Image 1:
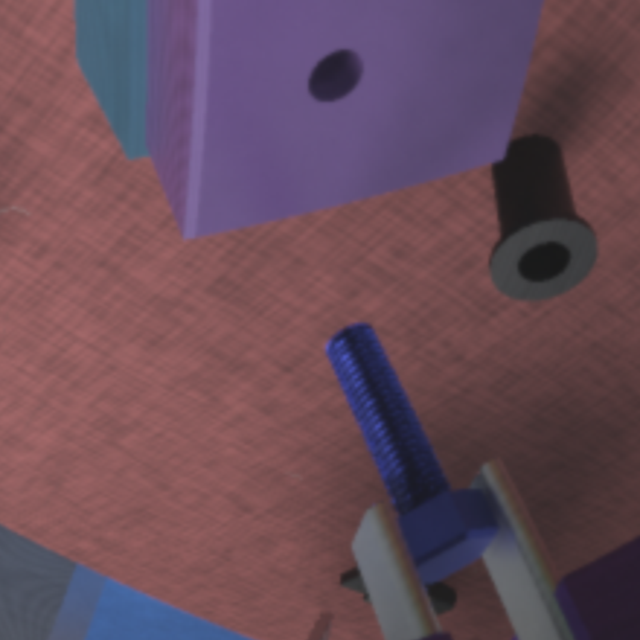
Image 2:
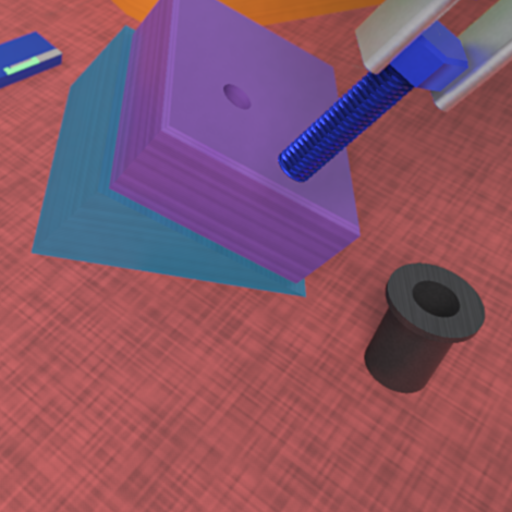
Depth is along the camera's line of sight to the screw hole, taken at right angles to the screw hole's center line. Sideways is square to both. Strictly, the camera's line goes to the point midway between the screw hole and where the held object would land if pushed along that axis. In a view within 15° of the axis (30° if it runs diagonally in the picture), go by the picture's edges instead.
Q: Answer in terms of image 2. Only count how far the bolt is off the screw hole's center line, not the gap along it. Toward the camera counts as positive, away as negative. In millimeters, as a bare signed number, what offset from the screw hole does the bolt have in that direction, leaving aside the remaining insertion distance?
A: 32.6

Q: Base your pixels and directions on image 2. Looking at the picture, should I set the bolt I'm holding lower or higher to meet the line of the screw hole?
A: higher

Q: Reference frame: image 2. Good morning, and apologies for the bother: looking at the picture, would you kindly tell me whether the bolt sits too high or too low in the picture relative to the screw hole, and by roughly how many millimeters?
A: Too low, by 20.0 mm
